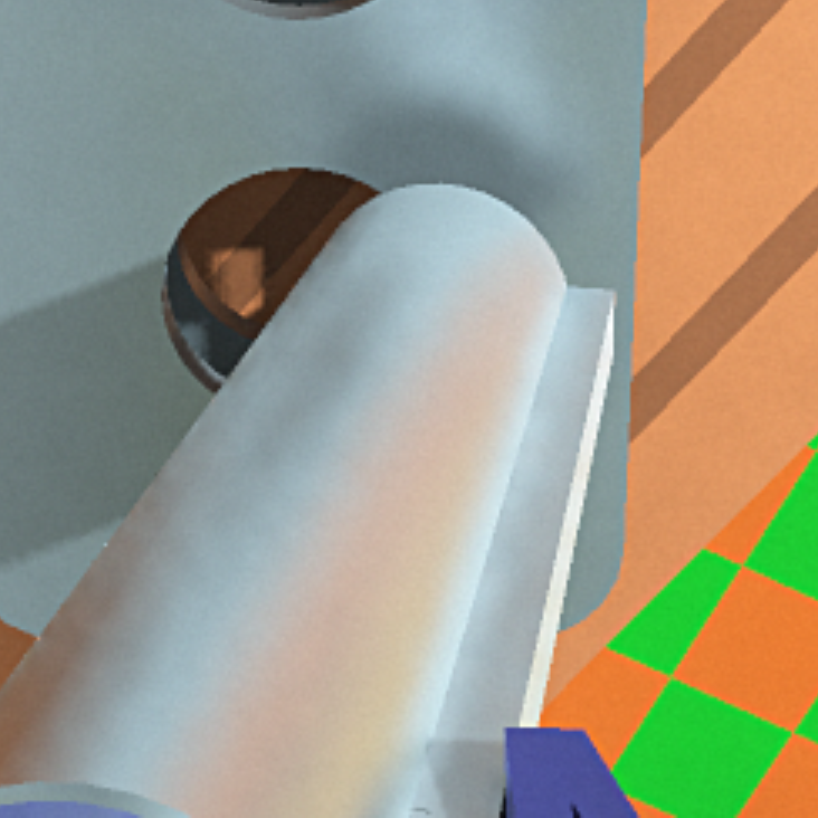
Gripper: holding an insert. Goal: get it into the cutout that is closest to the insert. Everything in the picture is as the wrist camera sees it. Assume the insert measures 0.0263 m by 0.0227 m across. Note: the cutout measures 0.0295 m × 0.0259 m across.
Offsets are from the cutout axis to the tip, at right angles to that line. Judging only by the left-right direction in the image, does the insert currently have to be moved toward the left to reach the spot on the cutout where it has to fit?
Yes
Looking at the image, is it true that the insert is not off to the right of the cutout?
No
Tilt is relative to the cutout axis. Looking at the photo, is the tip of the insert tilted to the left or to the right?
To the right.
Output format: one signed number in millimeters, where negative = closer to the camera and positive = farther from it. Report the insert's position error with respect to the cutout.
-4.6
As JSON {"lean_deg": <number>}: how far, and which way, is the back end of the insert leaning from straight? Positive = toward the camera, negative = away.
{"lean_deg": 6.7}
